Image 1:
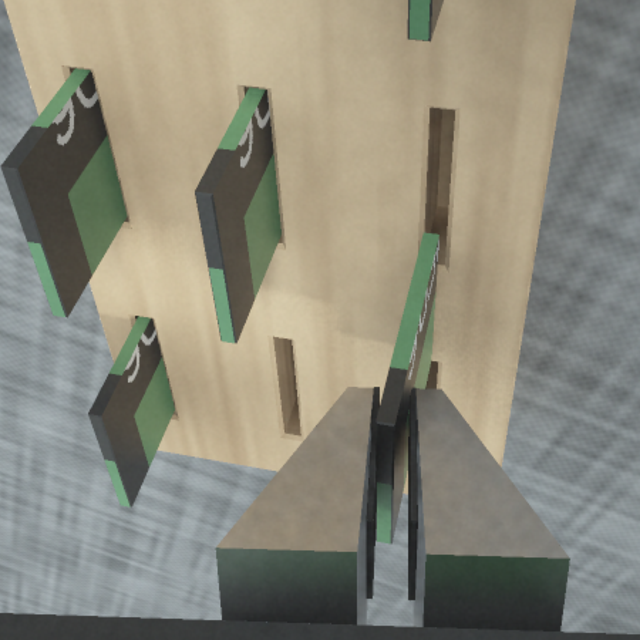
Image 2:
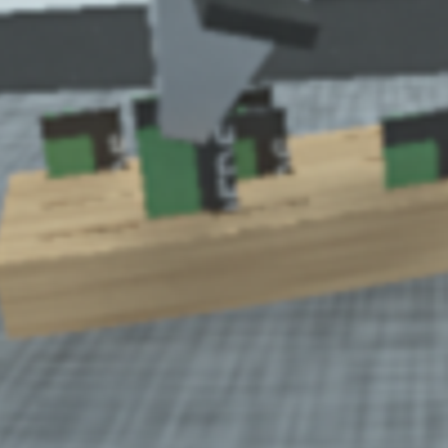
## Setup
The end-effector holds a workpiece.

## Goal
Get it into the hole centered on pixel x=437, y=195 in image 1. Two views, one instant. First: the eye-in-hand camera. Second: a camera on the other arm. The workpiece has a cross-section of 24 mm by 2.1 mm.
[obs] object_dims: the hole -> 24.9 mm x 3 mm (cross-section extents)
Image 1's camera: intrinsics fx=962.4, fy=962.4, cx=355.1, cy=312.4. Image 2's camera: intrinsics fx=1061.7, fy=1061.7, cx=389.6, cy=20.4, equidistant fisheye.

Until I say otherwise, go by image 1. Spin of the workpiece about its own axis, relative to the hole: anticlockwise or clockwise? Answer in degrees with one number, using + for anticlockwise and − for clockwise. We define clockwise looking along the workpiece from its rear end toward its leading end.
0

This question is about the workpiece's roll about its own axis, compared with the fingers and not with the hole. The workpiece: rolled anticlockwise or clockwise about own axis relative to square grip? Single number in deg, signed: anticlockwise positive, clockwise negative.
0

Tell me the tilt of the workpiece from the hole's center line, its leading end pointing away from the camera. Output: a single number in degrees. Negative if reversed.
1

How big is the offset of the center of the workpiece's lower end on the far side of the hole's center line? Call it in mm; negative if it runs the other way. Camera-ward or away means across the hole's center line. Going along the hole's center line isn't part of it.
17.6

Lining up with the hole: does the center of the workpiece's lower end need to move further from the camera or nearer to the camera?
nearer

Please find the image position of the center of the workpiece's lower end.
(428, 298)

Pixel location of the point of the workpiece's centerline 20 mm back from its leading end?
(402, 409)

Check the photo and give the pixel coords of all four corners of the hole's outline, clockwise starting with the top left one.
(428, 110), (454, 113), (444, 268), (422, 265)

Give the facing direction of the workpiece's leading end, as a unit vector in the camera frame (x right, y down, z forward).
[0.21, -0.70, 0.69]

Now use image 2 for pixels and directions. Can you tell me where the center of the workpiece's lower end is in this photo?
(192, 213)

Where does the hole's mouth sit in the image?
(261, 206)

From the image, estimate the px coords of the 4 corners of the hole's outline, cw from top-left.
(212, 211), (308, 197), (310, 201), (214, 215)

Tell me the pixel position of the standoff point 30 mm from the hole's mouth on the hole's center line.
(249, 94)

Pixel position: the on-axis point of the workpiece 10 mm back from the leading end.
(188, 176)

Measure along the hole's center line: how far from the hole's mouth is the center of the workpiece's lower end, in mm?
0.9 mm

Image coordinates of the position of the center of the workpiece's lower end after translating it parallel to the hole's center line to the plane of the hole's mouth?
(192, 216)

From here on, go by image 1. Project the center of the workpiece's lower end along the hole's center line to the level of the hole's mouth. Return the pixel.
(429, 294)
